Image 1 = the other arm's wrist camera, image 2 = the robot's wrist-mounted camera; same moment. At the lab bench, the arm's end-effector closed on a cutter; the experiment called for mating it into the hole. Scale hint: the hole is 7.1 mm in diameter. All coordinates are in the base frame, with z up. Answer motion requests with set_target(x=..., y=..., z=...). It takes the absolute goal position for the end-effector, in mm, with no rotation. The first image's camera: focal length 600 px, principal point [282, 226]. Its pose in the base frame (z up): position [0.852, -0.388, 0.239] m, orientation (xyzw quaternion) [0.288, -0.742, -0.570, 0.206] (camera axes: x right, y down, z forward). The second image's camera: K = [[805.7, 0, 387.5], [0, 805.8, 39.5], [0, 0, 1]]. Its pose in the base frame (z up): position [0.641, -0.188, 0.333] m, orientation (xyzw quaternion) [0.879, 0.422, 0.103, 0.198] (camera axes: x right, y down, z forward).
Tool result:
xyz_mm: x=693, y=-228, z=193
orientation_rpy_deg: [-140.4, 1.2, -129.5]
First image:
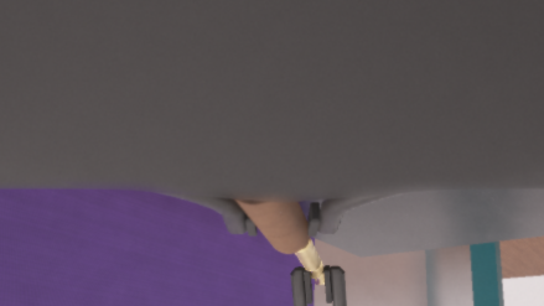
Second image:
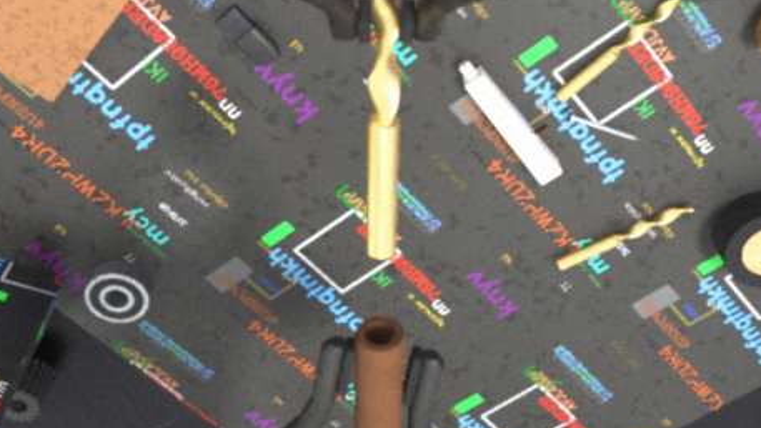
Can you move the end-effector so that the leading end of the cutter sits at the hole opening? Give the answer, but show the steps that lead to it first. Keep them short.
Now at x=693, y=-228, z=193
Move by x=16, y=-13, z=3
x: 693 + 16 = 709
y: -228 - 13 = -241
z: 193 + 3 = 196
Answer: set_target(x=709, y=-241, z=196)
